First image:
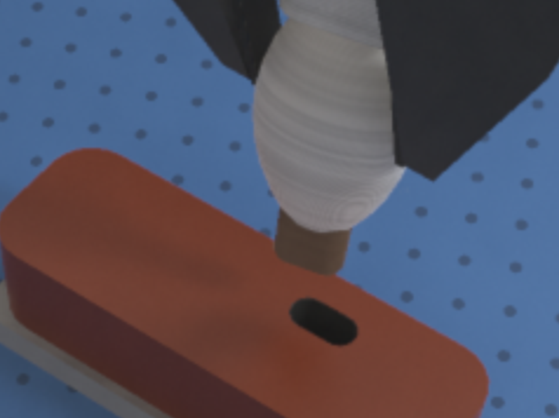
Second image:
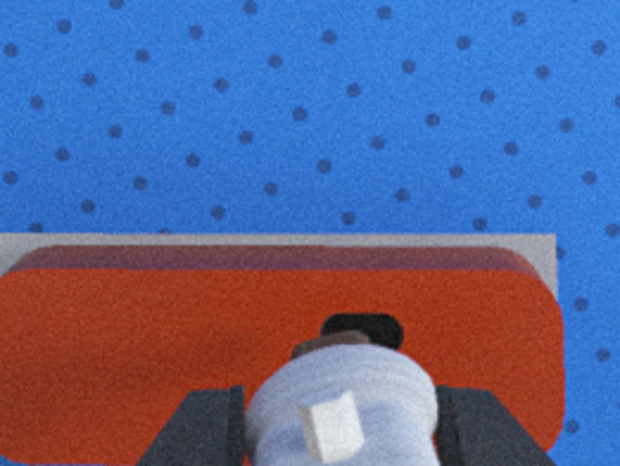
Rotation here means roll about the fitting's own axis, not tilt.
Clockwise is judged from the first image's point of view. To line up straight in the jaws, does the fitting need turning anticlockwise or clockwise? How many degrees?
clockwise, 13°

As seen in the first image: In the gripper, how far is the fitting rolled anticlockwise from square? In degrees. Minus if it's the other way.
13

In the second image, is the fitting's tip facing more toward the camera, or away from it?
away

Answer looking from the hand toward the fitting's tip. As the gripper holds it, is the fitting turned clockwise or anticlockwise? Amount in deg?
anticlockwise, 13°

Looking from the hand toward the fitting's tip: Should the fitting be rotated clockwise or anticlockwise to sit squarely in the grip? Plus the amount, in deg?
clockwise, 13°
